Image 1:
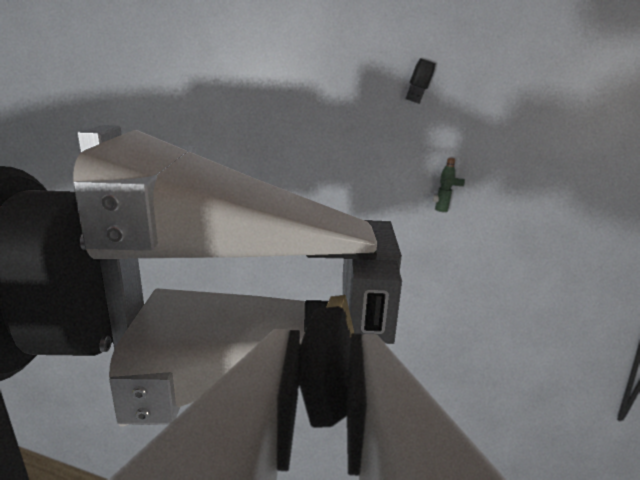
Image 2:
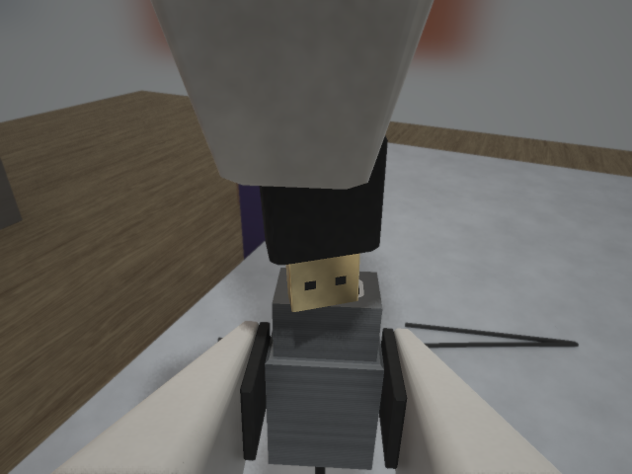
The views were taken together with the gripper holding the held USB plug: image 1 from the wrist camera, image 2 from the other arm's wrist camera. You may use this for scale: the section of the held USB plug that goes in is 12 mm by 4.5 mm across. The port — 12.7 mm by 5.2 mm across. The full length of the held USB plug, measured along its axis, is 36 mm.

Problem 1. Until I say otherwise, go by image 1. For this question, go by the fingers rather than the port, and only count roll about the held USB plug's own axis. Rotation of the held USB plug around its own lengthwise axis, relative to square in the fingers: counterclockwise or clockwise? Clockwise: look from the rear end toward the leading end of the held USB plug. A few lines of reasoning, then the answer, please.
Across its leading end, its midline runs from (334,315) to (350,313)
Square in the fingers, that would run from (334,313) to (350,315)
So it's rolled about 15° counterclockwise
Final answer: counterclockwise

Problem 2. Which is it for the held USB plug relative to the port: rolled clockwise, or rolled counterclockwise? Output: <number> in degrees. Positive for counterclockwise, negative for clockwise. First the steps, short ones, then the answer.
Across its leading end, its midline runs from (334,315) to (350,313)
Matched to the port, that would run from (334,313) to (350,315)
So it's rolled about 15° counterclockwise
Final answer: 15

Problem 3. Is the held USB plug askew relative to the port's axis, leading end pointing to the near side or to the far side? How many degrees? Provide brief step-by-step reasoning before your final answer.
Leading end at (342,314)
30 mm back along its center line: (322,383)
If it were straight, that would be at (343,390)
The difference has a component of 6.6 px to the near side
At about 3.74 px/mm, that's 6.6 / 3.74 = 1.8 mm
Its rear end leans asin(1.8 / 30) = 3° that way, so its leading end points to the far side
Final answer: far side, 3°

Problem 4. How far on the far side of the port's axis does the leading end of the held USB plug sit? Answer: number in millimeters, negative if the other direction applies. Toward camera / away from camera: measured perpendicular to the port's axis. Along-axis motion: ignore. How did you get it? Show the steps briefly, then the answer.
Image 1: leading end at (342,314), port at (374,312)
Image 2: leading end at (322,299), port at (327,286)
Let g be the gap along the axis, d the offset away from image 1's camera, and s the offset to the right in image 1
s ≈ -9.1 mm
In image 1 it looks -0.5 mm out along the axis: 0.53 g + 0.84 d + 0.06 s = -0.5
In image 2 it looks -2.3 mm out along the axis: 0.84 g + 0.07 d + 0.54 s = -2.3
Solving: g = 3.3 mm, d = -2.0 mm
Final answer: -2.0

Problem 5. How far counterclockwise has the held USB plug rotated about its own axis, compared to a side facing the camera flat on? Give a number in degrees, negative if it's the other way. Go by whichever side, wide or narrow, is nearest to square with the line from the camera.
26

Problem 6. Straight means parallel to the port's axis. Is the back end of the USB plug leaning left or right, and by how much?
Left, 8°
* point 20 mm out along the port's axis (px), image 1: (380,356)
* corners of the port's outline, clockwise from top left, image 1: (367,292), (385,293), (381,331), (363,330)
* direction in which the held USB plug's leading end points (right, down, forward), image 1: [0.18, -0.33, 0.93]
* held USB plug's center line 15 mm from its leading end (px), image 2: (321,230)
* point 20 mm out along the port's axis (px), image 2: (332,194)
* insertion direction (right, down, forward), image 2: [-0.03, 0.90, 0.44]
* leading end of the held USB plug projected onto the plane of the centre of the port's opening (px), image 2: (322,314)
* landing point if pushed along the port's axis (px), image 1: (342,308)

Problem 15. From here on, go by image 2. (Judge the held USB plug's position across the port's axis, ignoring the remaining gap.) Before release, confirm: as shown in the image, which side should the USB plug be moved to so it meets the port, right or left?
Right

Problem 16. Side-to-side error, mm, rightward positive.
-0.9 mm

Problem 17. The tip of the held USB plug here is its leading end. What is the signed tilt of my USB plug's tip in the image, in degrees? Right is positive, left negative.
2°

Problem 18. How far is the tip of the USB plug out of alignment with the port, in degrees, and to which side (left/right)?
2 degrees, right
